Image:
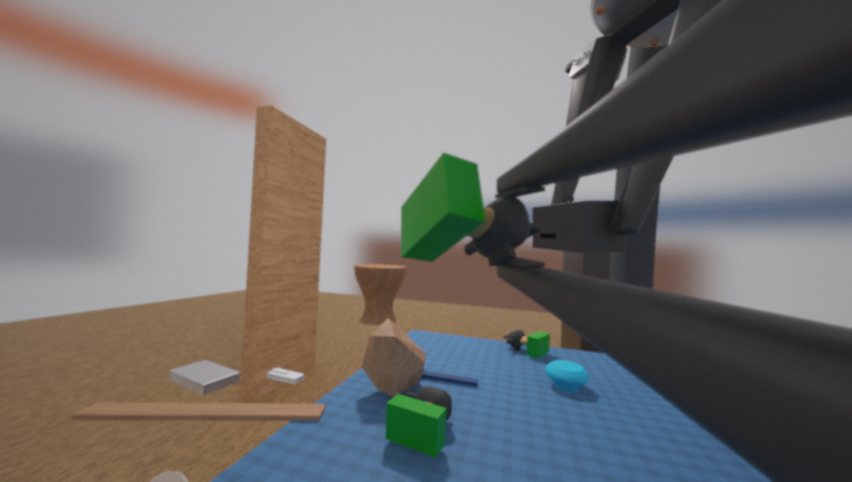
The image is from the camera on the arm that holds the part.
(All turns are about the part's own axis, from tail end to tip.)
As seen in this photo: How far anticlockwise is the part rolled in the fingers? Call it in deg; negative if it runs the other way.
26.5

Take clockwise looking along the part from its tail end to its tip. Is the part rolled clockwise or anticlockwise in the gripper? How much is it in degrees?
Anticlockwise, 26.5 deg

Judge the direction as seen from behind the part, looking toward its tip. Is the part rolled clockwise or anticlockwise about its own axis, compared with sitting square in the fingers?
Anticlockwise

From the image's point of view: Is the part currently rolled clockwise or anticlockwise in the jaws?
Anticlockwise
